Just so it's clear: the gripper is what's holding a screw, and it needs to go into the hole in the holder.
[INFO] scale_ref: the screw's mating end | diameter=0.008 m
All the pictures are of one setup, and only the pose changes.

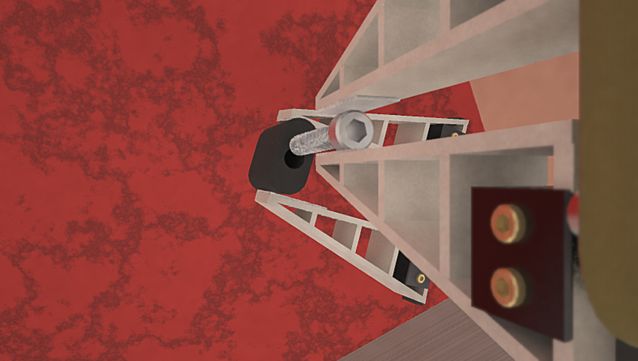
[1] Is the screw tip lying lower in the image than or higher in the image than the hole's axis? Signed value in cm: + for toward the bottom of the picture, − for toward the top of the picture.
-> -0.48
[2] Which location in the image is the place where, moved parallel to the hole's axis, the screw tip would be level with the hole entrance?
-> [298, 145]

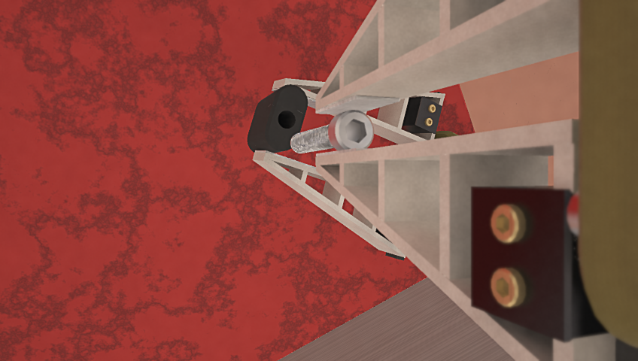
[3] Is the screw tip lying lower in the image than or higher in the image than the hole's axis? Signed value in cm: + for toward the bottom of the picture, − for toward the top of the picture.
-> 1.10
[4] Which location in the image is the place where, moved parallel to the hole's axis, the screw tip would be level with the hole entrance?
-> [280, 147]

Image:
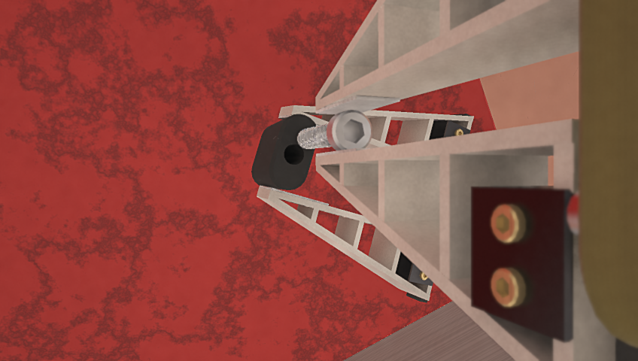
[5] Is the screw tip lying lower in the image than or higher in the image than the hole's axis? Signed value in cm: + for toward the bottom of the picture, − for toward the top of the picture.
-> -0.48
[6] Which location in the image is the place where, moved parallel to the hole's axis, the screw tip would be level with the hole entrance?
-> [305, 139]
